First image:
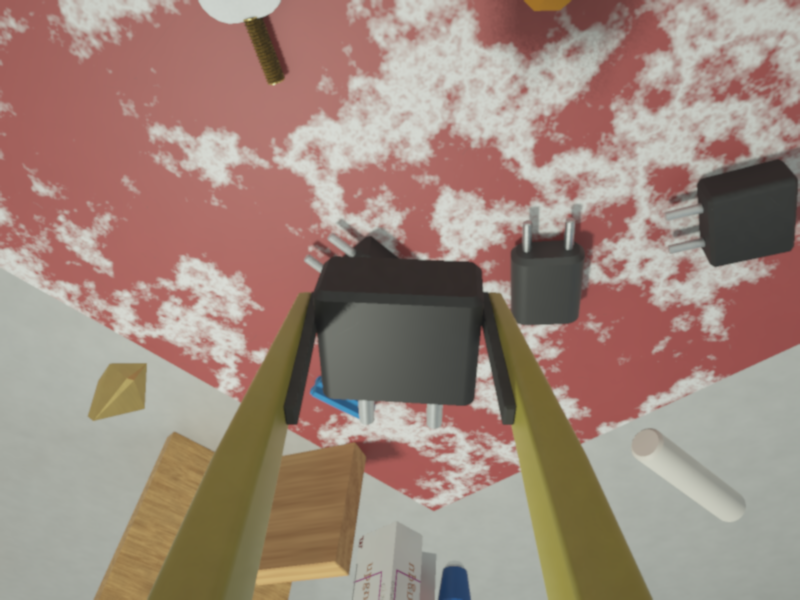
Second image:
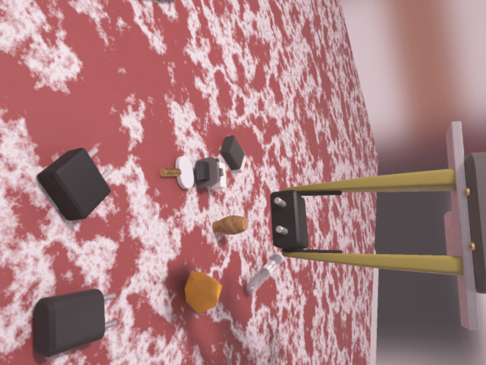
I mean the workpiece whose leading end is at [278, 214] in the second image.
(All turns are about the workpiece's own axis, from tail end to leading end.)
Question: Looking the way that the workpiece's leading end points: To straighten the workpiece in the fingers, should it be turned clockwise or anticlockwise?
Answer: anticlockwise
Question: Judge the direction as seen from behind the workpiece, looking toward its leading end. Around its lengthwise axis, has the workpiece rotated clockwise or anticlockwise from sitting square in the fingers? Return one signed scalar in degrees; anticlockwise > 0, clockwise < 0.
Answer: -5
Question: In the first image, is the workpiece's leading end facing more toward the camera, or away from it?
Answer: away
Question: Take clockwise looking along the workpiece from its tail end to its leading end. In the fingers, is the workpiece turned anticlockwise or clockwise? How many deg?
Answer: clockwise, 5°
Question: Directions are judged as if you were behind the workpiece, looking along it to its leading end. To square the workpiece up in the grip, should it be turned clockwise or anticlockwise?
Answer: anticlockwise
